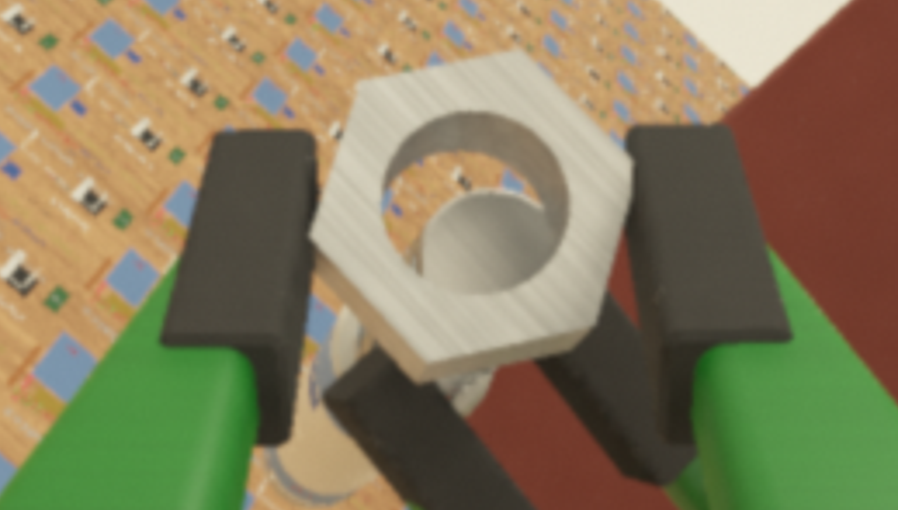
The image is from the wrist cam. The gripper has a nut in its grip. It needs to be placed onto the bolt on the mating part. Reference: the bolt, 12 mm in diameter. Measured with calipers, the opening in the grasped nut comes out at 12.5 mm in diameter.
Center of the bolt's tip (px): (496, 264)
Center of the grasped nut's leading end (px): (461, 235)
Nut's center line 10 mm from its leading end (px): (475, 202)
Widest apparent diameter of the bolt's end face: 159 px
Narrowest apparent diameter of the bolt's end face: 150 px
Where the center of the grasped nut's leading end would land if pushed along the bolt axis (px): (455, 242)
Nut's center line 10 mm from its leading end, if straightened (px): (488, 201)

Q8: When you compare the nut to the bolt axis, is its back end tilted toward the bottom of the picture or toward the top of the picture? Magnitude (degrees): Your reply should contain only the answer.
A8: 0.4 deg down

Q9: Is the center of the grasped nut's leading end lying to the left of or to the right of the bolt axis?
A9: Left

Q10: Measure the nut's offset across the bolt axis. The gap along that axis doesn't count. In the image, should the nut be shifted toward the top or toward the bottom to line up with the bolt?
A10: Toward the bottom

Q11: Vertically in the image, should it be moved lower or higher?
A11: Lower
